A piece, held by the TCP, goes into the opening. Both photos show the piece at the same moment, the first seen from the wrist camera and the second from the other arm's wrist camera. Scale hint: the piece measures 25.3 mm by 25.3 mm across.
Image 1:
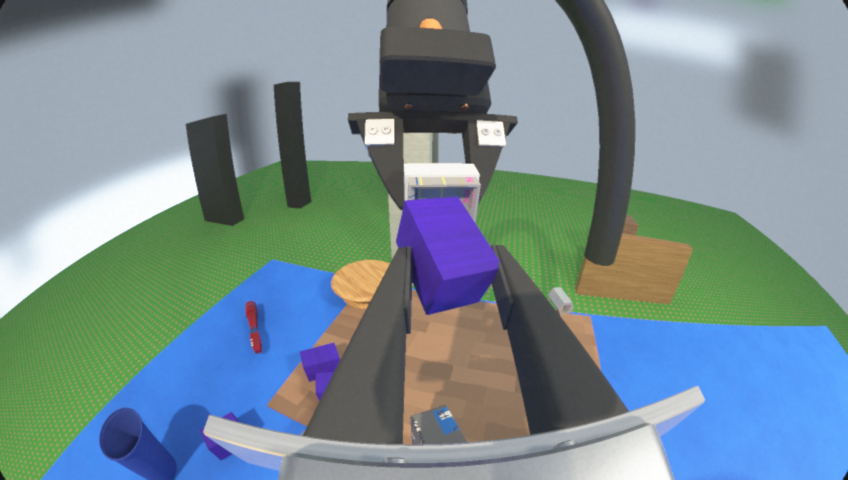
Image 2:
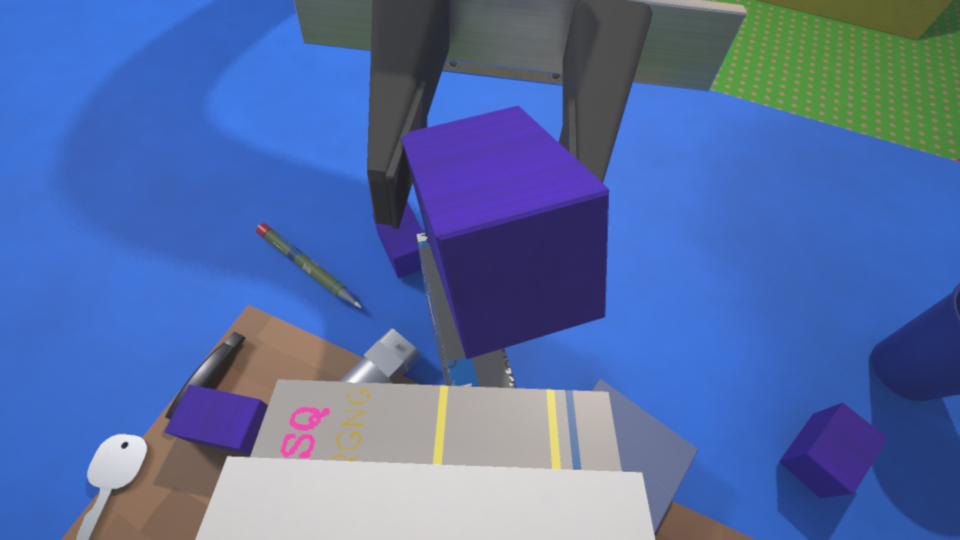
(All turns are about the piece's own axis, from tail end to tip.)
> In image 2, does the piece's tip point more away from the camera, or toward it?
Toward
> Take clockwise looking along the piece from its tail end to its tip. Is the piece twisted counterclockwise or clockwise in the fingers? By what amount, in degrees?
Clockwise, 14°
